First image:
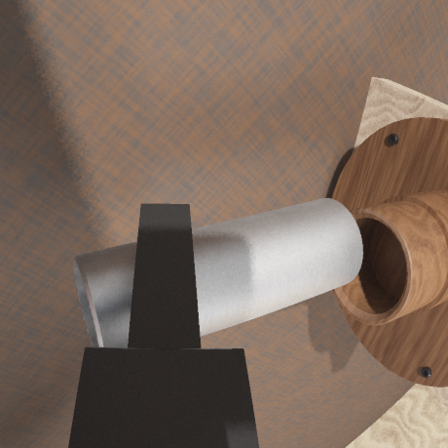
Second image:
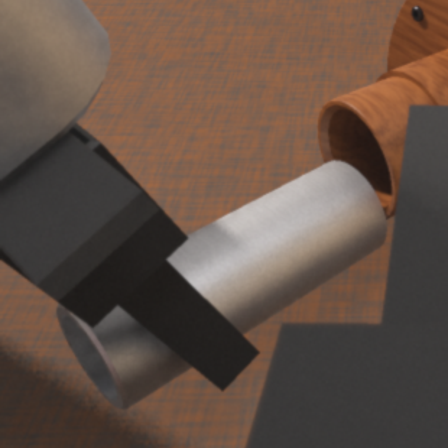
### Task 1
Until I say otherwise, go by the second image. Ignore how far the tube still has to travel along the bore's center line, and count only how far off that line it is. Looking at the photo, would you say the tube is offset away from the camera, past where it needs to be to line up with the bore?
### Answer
Yes

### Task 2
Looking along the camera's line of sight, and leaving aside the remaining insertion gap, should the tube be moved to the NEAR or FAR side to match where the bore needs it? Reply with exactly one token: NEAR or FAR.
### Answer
NEAR

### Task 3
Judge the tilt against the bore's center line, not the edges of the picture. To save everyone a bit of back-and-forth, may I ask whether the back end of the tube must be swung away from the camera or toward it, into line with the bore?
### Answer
Away

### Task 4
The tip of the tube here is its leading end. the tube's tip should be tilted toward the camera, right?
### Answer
yes

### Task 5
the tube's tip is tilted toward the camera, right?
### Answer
no

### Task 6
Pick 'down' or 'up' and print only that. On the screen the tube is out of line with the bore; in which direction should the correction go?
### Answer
up

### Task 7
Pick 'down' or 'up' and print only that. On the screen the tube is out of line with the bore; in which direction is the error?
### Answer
down

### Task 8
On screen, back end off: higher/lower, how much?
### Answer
Lower, 3°
